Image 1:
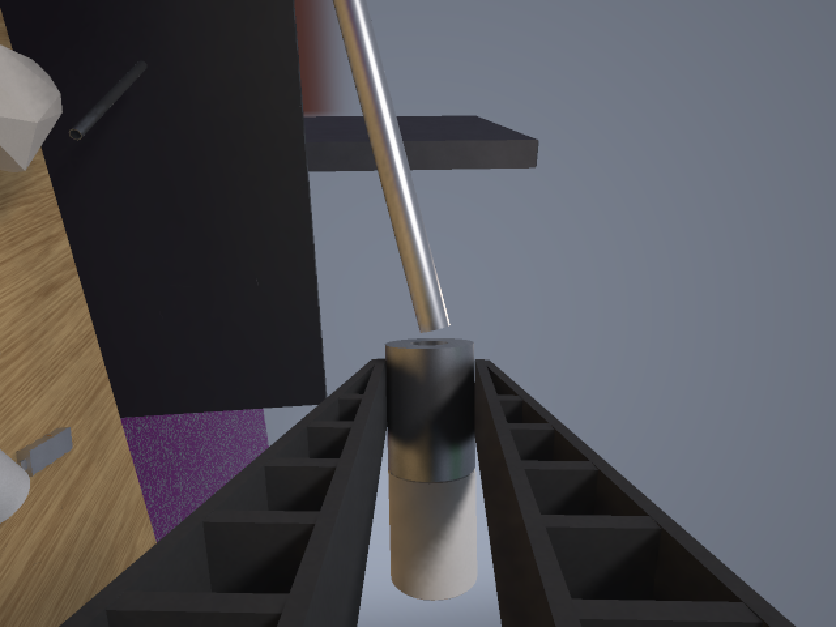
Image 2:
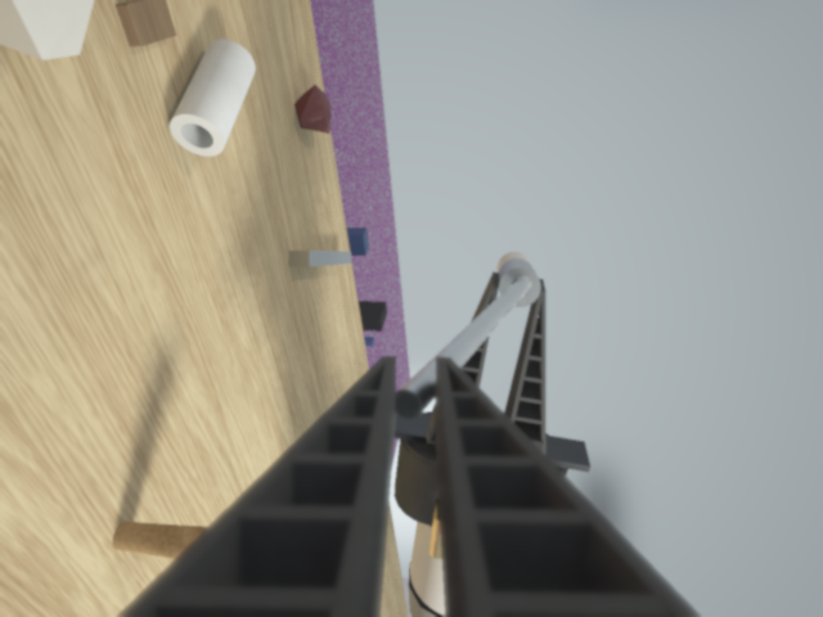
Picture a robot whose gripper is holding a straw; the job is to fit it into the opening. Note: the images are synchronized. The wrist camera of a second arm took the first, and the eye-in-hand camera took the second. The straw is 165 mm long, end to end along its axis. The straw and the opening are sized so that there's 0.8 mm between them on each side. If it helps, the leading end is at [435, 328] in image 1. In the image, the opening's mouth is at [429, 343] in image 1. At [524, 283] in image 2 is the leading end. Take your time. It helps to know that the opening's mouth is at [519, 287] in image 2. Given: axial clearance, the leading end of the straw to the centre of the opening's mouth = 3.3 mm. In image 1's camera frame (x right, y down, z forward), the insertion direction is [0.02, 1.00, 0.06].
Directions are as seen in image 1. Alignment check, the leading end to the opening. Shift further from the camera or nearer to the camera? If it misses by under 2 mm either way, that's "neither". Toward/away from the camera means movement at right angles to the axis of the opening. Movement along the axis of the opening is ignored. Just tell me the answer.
nearer
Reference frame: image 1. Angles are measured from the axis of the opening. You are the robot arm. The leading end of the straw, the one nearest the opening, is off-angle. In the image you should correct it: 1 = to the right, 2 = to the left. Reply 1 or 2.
2
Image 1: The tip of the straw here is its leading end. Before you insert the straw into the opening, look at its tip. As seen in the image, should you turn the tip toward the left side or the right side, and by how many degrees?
The left side, 13 degrees
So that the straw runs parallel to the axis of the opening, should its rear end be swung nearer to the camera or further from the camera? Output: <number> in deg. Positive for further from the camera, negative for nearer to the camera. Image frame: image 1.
+1
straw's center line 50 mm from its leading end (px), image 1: [384, 133]
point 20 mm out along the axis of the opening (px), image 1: [427, 262]
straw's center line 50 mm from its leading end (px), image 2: [504, 303]
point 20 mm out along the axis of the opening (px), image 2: [522, 295]
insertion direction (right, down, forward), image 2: [0.14, -0.25, 0.96]
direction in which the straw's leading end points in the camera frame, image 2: [0.37, -0.22, 0.90]
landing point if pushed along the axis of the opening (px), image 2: [523, 282]
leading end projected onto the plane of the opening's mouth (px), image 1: [435, 341]
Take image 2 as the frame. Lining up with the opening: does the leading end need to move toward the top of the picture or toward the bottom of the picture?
down
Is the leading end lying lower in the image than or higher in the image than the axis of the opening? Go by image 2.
higher
